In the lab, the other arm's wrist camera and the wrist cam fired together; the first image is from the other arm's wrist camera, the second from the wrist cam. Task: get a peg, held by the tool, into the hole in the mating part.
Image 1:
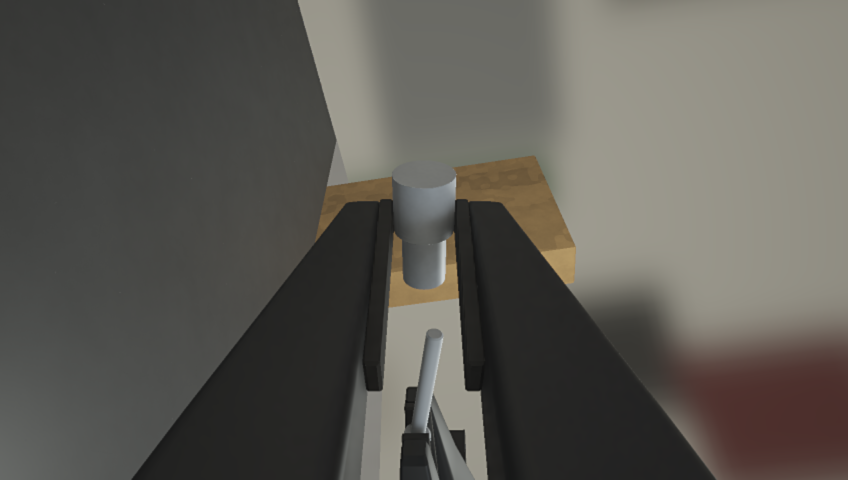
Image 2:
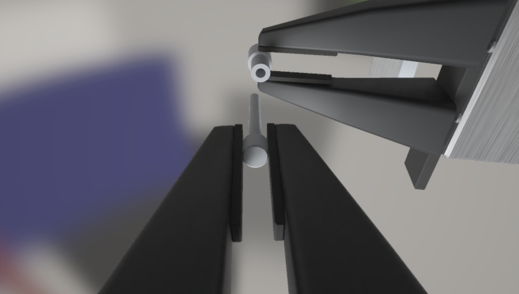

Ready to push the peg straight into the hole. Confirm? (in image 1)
No. Swing the peg's rear end 7° to the right, pivoting on its leading end. Shift the peg 0.26 cm to the left and 0.30 cm nearer to the camera. Then slide it straight in.
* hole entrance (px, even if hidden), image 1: [424, 276]
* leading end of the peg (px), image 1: [434, 333]
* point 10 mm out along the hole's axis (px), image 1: [424, 312]
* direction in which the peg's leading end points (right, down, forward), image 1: [0.11, -0.83, -0.55]
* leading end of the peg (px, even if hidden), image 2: [254, 97]
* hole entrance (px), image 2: [260, 73]
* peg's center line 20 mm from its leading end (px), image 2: [254, 117]
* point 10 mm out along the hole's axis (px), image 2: [261, 82]
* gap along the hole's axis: 1.94 cm
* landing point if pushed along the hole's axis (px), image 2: [254, 78]
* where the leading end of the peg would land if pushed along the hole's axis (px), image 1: [436, 267]
